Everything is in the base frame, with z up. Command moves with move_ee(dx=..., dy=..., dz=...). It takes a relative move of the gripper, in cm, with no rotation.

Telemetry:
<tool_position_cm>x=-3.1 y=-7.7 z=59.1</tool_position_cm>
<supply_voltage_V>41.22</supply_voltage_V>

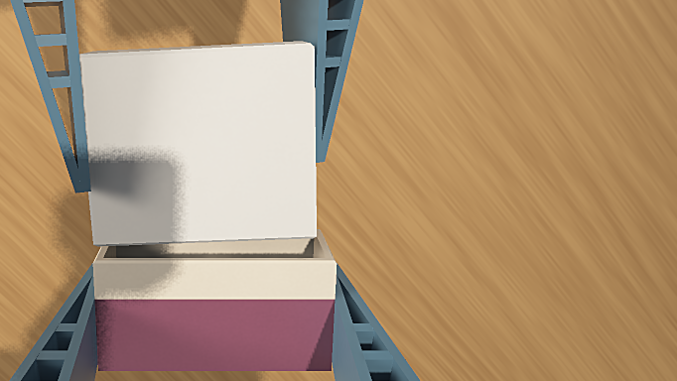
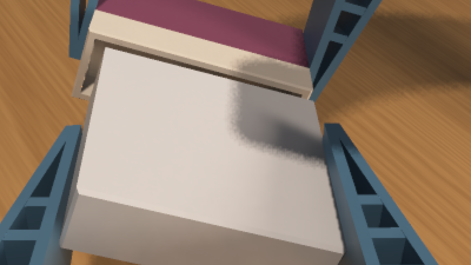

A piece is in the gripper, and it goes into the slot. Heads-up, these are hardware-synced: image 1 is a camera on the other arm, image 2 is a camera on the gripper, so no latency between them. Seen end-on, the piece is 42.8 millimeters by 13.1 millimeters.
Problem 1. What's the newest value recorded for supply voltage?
41.22 V
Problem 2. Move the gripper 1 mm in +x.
move_ee(dx=0.1, dy=0.0, dz=0.0)
